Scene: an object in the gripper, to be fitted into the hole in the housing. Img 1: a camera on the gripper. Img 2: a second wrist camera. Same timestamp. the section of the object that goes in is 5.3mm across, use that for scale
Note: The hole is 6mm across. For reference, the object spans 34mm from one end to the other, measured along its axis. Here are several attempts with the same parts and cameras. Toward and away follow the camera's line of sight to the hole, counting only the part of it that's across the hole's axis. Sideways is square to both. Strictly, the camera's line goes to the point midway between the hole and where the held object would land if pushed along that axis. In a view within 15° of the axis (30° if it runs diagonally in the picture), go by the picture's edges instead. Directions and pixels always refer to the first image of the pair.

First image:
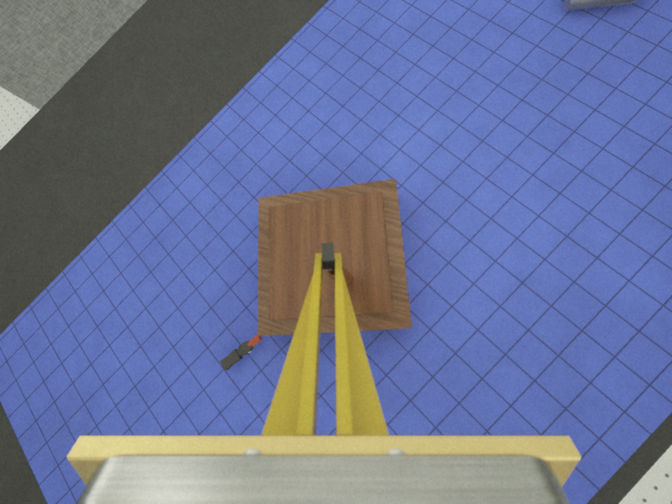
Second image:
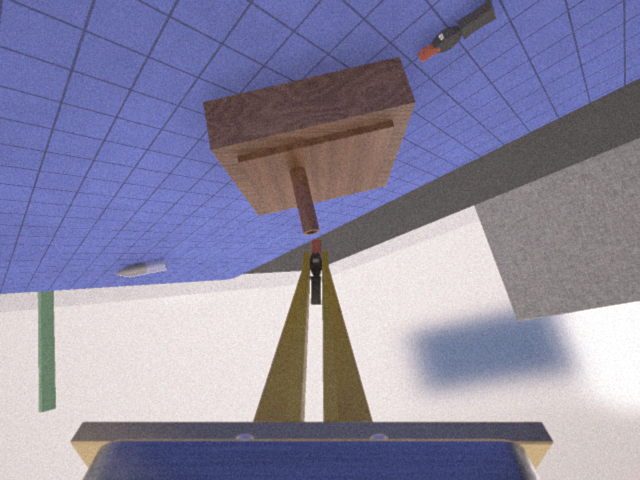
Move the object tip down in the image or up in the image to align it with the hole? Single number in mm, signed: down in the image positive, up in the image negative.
1

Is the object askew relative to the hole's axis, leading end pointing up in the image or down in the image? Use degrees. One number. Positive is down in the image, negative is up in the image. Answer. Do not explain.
0

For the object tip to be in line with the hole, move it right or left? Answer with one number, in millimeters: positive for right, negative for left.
2
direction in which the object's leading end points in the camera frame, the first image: [0.00, 0.25, 0.97]

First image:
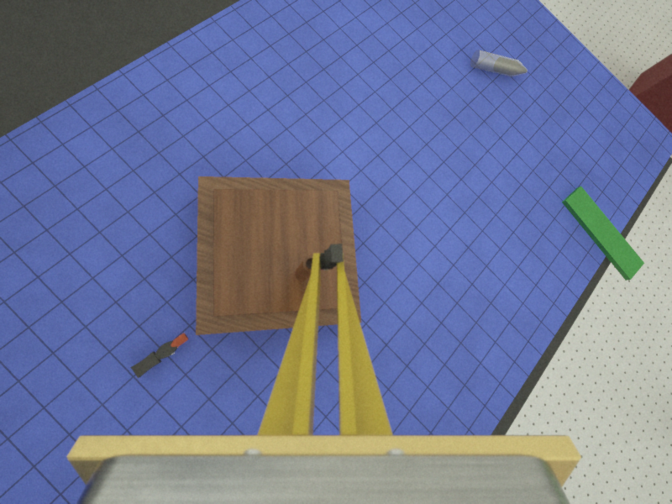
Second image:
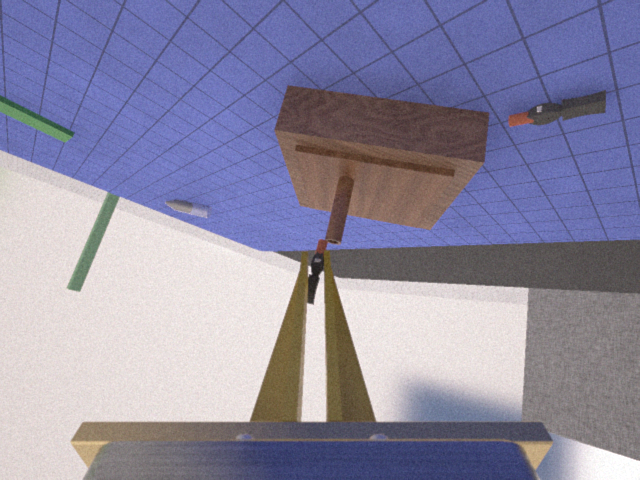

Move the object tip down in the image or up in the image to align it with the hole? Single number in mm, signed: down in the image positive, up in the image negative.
-1

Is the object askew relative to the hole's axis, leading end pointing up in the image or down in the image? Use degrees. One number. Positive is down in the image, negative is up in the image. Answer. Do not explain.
0

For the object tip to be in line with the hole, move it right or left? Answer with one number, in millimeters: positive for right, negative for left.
-5
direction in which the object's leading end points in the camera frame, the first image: [-0.23, 0.22, 0.95]

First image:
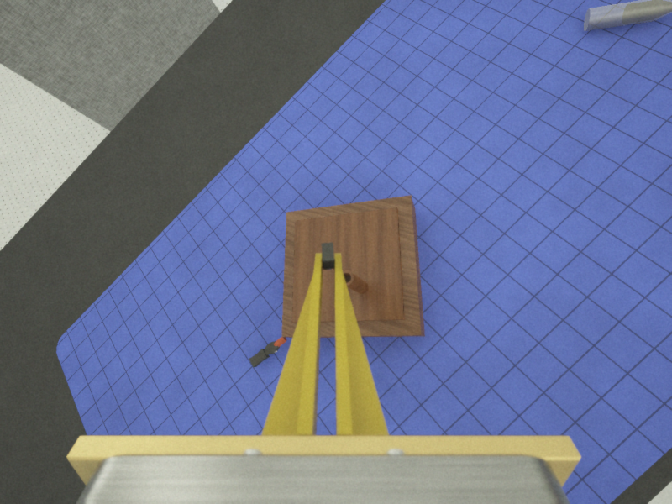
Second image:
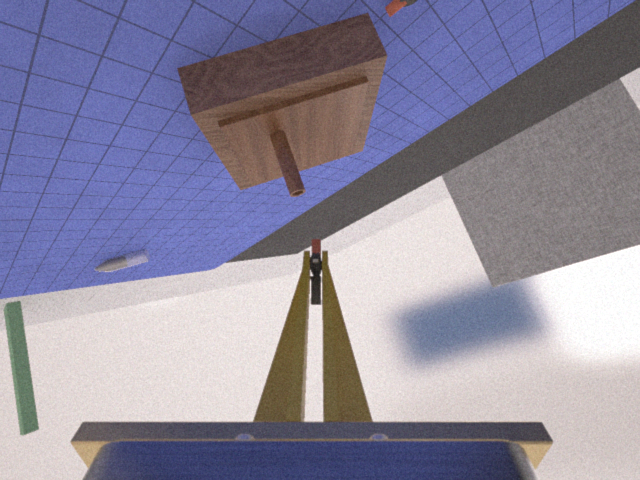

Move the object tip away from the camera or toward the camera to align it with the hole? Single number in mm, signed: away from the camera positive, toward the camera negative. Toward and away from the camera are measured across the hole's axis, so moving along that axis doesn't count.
-2

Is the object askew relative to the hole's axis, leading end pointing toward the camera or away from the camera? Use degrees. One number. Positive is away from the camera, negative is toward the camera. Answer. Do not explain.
17

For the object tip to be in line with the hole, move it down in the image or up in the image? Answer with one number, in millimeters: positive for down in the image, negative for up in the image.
1
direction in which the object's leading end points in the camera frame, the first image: [0.00, 0.25, 0.97]

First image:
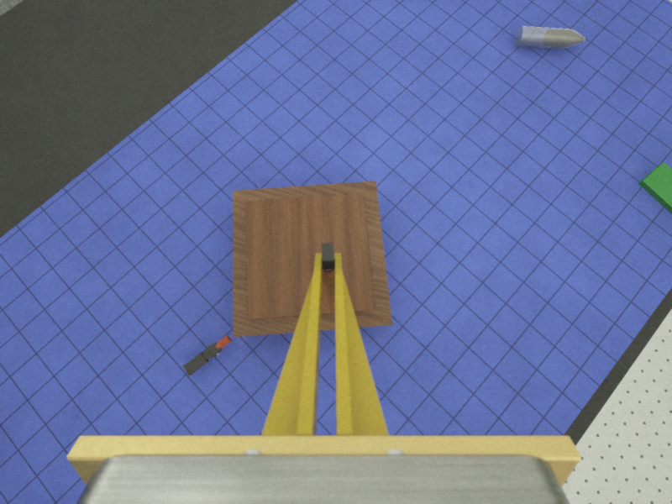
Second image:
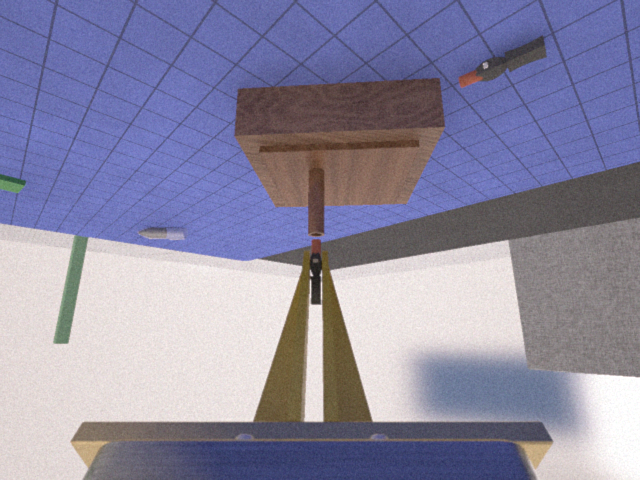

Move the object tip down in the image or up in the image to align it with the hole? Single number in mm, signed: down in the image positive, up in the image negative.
0

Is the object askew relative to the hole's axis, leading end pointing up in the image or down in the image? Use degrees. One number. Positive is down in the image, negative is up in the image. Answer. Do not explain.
0

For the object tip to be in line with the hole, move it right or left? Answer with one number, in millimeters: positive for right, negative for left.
0
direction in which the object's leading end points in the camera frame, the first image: [0.00, 0.25, 0.97]

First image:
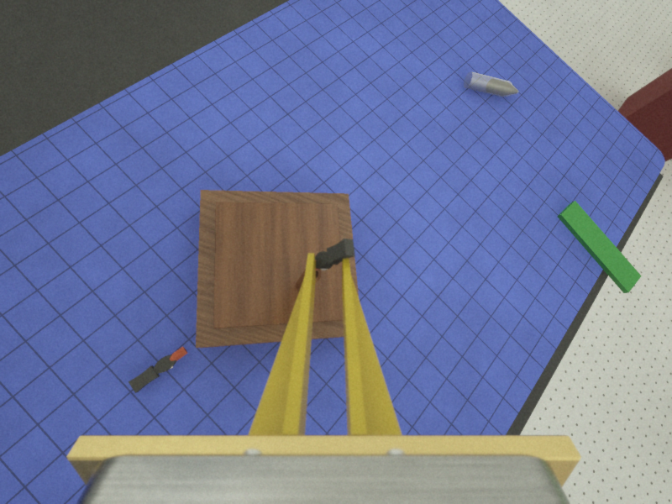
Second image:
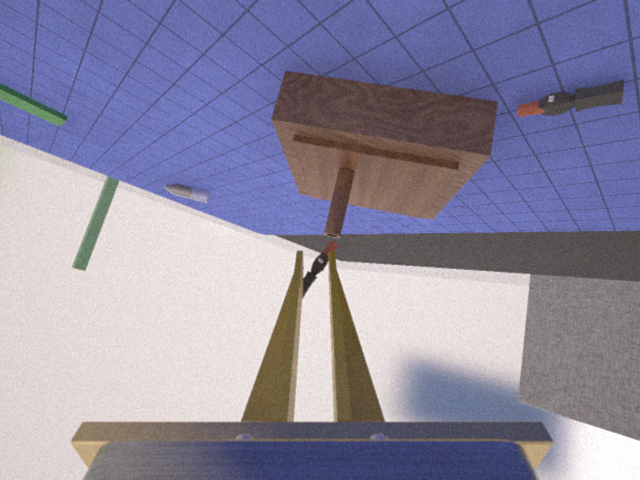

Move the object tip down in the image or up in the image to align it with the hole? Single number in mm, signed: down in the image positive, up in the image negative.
2

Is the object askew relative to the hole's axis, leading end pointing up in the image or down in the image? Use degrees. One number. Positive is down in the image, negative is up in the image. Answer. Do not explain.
5

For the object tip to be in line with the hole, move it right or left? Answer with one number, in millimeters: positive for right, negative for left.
2
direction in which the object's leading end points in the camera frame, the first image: [-0.56, 0.32, 0.76]

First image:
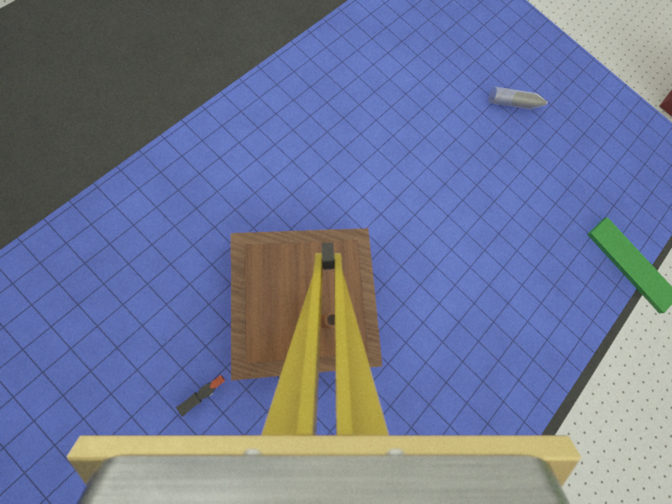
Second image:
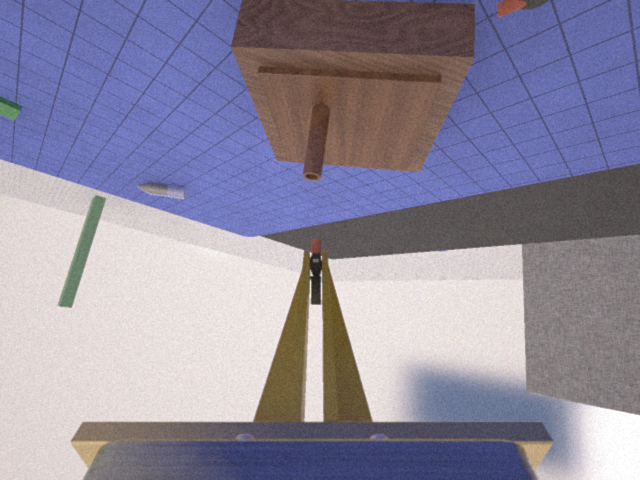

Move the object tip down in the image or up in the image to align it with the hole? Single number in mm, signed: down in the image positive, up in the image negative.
27

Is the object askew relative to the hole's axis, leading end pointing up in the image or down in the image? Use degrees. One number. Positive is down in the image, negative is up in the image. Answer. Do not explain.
0

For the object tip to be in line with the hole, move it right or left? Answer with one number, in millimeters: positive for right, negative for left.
5
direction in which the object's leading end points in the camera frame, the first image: [0.00, 0.25, 0.97]
